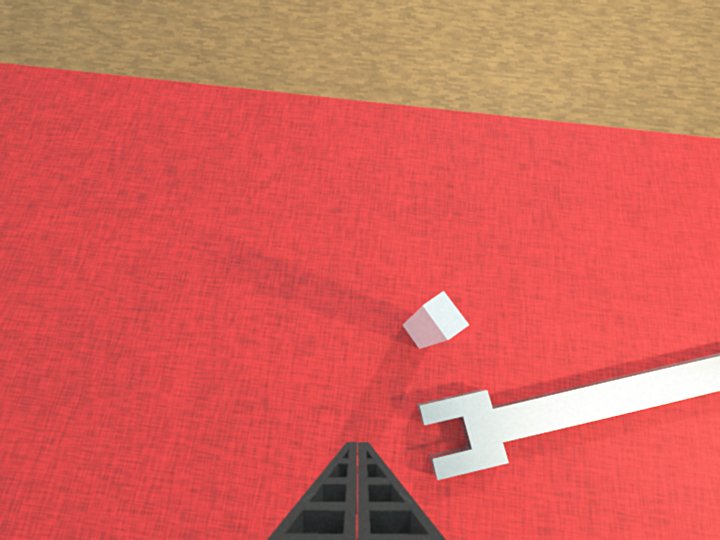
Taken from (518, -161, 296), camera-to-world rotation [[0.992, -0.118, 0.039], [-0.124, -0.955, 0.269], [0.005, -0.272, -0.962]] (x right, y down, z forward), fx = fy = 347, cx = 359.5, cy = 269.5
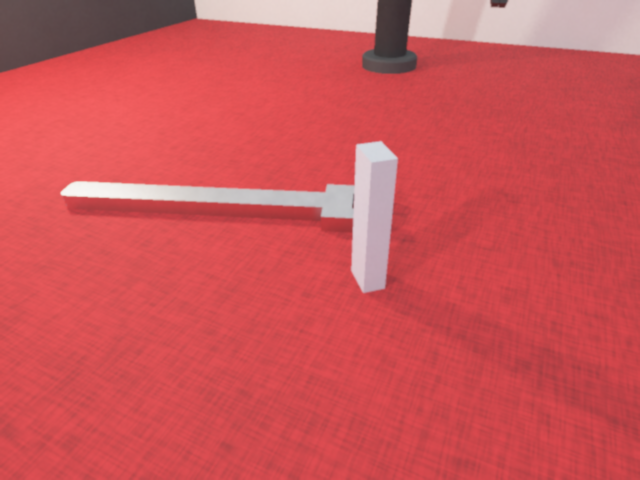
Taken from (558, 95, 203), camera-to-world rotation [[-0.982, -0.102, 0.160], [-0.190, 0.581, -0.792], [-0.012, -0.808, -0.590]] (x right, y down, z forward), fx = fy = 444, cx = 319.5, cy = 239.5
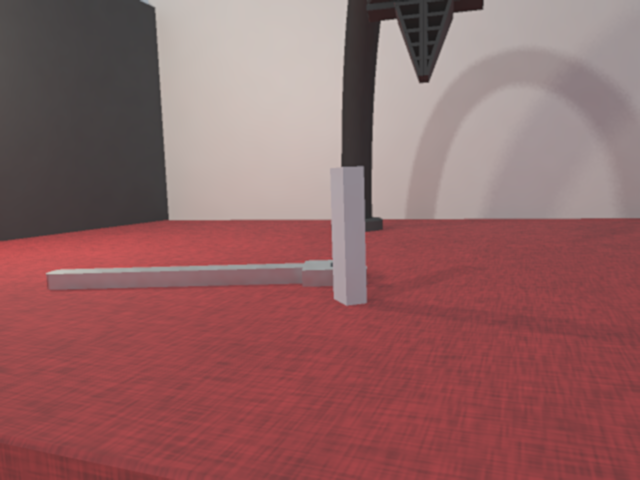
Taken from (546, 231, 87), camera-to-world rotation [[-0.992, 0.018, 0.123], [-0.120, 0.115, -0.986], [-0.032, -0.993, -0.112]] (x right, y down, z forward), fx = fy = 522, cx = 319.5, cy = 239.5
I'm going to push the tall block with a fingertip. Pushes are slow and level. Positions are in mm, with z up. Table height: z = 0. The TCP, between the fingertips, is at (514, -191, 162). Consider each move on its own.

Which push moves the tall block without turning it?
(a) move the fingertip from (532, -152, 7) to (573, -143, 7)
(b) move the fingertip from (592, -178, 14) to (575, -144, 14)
(b)
